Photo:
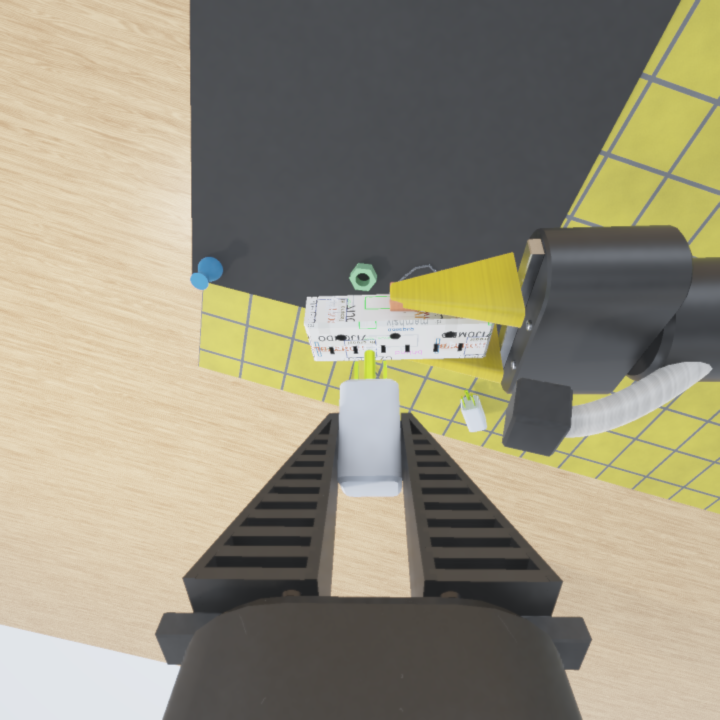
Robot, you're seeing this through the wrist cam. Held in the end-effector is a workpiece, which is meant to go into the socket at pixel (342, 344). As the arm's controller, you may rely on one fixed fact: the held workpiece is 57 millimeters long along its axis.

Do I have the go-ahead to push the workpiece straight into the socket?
Not yet. Swing the workpiece's back end 5 degrees nearer to the camera, pivoting on its tip. Shift the workpiece 13.5 mm to the left and 26.1 mm further from the camera. Then slide it straight in.
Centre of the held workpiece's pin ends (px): x=370, y=358
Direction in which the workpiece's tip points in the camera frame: [0.01, -0.87, 0.49]
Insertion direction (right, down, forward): [0.02, -0.83, 0.56]
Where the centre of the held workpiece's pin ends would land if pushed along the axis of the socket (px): x=370, y=313
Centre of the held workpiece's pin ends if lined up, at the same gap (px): x=340, y=387
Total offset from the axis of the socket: 29.4 mm
